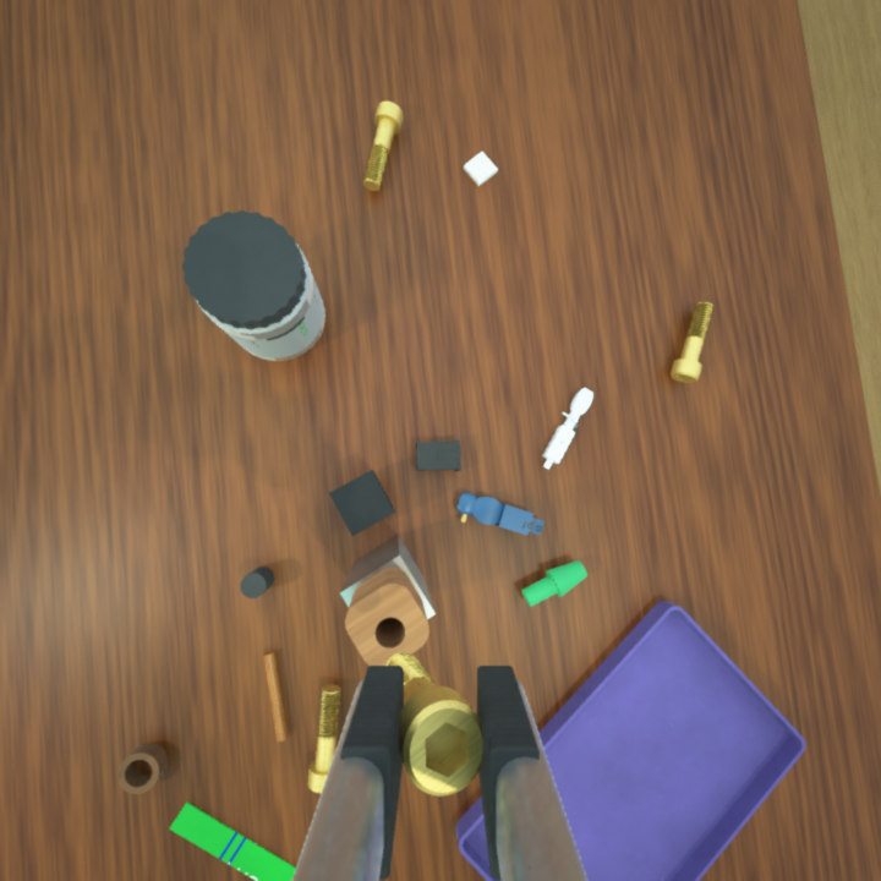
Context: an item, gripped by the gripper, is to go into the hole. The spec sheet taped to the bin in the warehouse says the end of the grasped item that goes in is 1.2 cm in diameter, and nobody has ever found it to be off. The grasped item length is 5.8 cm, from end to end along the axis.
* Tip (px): x=401, y=670
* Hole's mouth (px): x=390, y=632
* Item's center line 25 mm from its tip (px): x=416, y=696
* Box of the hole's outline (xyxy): [375, 617, 405, 648]
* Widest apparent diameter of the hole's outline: 31 px
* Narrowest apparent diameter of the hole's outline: 29 px
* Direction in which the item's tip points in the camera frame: [-0.24, 0.18, 0.95]
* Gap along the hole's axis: 41.3 mm
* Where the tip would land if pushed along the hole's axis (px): x=399, y=629
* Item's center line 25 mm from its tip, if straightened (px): x=404, y=707
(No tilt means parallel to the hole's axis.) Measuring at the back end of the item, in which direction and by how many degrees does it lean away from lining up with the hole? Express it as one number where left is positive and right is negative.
-8°
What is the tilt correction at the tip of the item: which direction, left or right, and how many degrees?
Right, 8°
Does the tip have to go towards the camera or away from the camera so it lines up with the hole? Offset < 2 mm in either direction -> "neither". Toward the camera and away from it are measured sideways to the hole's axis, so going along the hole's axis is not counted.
neither
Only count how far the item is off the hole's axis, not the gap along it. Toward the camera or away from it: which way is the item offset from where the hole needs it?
Toward
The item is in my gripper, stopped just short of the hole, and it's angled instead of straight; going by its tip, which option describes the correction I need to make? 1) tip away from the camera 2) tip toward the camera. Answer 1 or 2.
2
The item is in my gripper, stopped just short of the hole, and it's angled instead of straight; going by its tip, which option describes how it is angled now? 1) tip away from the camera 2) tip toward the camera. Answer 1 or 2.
1
